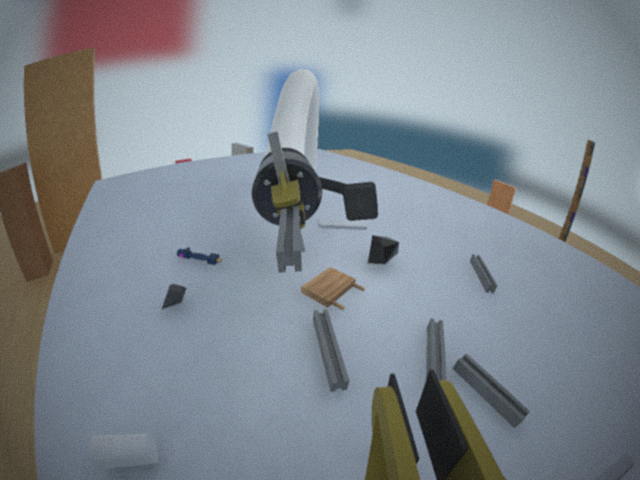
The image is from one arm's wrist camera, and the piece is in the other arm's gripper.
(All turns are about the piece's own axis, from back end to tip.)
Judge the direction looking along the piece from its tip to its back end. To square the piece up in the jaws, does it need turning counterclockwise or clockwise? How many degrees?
Counterclockwise, 9 degrees

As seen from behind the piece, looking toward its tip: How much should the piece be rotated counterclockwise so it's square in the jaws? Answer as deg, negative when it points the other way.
-9

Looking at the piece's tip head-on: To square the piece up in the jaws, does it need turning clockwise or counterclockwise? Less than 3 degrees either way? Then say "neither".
Counterclockwise
